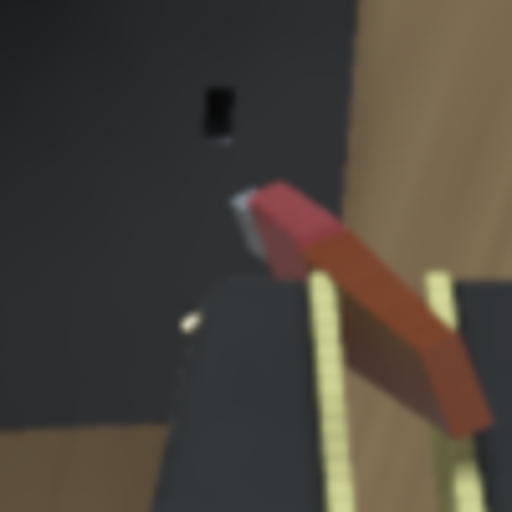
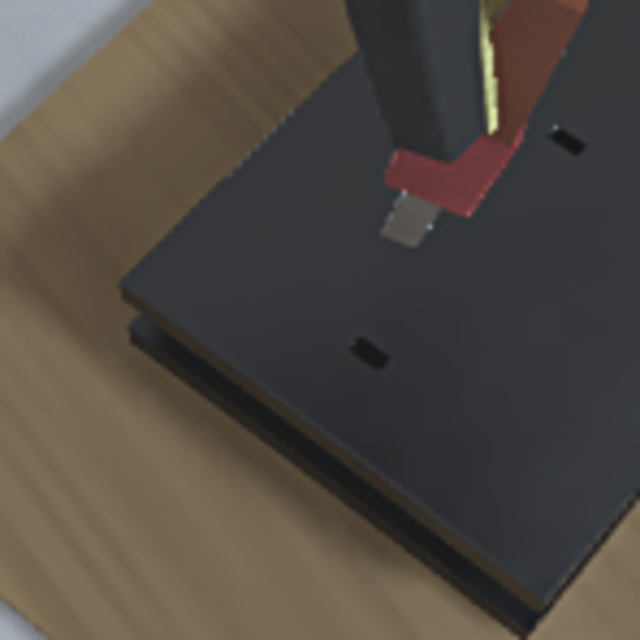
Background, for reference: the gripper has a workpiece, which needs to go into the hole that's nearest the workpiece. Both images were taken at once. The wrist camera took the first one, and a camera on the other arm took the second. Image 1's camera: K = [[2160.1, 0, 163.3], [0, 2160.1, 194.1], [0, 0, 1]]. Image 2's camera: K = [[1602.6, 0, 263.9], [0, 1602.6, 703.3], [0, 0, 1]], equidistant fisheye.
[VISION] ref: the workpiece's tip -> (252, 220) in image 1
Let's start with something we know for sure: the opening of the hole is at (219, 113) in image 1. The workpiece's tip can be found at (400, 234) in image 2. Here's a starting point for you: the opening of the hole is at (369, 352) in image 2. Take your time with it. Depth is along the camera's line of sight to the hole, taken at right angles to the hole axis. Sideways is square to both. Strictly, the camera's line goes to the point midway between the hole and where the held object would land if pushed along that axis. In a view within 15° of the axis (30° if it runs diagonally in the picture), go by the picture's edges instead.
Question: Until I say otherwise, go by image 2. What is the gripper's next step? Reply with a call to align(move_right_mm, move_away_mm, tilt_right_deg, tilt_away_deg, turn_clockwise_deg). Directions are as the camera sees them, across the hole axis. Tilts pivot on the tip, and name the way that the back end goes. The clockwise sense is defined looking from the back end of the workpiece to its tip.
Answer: align(-2.1, -1.9, -11, 6, 22)
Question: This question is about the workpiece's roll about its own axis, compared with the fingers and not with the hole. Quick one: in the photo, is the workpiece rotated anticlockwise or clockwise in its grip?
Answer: It's rotated anticlockwise in its grip.
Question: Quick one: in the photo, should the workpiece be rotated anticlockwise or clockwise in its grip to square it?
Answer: It should be rotated clockwise in its grip.
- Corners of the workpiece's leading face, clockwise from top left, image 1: (230, 200), (254, 189), (274, 239), (250, 250)
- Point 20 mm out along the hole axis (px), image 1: (268, 198)
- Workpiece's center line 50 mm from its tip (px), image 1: (442, 375)
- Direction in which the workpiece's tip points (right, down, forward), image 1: [-0.17, -0.16, 0.97]
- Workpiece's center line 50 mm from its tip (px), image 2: (546, 6)
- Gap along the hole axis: 26.1 mm
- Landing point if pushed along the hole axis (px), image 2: (387, 341)
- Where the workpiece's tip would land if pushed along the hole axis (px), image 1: (189, 106)
